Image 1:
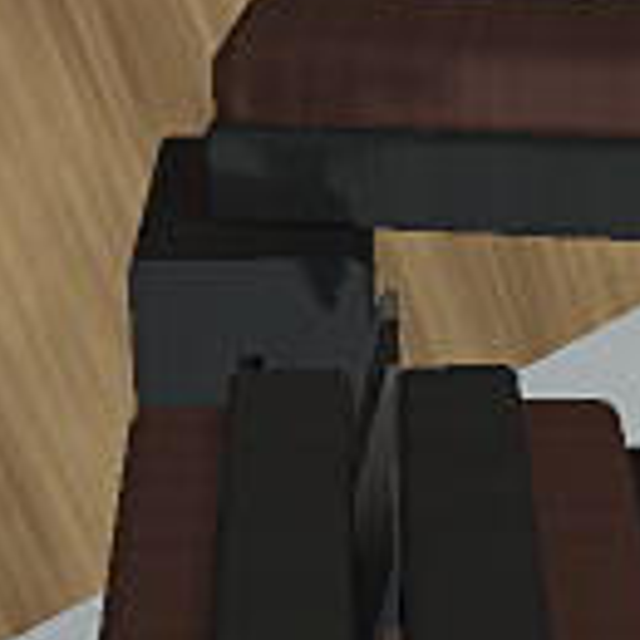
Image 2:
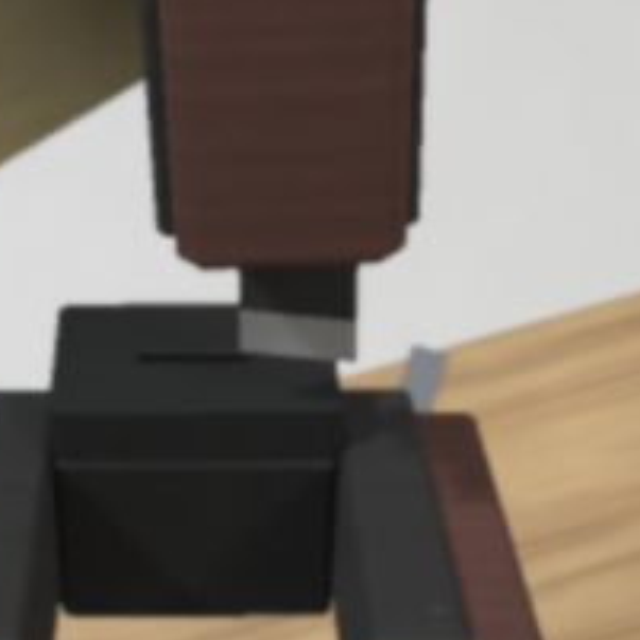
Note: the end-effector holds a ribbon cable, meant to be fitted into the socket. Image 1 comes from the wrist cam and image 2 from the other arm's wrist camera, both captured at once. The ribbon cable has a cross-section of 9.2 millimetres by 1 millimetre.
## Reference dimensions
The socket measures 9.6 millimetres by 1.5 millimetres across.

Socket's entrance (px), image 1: [253, 422]
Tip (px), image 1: [373, 351]
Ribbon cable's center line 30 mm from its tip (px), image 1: [380, 616]
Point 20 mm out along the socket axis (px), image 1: [234, 574]
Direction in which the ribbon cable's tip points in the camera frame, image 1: [0.02, -0.42, 0.91]
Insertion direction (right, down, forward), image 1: [0.04, -0.38, 0.92]
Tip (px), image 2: [299, 352]
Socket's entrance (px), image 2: [194, 355]
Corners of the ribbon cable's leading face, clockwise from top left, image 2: [243, 343], [358, 355], [356, 362], [241, 350]
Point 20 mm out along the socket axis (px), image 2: [193, 150]
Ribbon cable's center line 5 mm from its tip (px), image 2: [298, 301]
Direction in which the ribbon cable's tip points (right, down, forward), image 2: [0.06, 0.81, 0.59]
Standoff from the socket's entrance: 6 mm
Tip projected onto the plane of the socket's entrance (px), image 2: [297, 415]
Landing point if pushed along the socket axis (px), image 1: [375, 310]

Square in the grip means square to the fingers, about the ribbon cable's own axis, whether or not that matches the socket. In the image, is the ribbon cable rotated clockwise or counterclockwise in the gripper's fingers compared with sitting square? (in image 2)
clockwise

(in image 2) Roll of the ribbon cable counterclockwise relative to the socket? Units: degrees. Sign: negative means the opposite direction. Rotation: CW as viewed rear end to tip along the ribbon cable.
-13.9

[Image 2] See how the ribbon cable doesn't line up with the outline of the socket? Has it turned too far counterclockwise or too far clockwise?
clockwise

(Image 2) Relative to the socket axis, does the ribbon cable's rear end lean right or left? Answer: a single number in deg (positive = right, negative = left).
-2.5

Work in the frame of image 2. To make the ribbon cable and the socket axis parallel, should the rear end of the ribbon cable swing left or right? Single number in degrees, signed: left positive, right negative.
-2.5

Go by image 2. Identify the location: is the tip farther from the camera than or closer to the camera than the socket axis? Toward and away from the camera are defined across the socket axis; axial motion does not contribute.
Closer

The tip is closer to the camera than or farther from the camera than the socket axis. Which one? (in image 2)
Closer

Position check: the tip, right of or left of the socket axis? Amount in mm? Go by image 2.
Right, 9 mm

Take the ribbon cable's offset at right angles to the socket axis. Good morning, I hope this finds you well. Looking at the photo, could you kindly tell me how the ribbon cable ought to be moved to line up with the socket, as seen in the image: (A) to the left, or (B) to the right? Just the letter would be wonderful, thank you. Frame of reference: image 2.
A

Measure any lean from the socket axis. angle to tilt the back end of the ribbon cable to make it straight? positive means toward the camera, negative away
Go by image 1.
+2.4°

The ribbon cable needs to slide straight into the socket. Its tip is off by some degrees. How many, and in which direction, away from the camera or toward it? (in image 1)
2.4 degrees, toward the camera.

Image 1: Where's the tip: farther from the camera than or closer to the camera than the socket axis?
Closer

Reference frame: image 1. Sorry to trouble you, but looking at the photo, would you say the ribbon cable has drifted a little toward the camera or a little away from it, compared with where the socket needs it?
toward
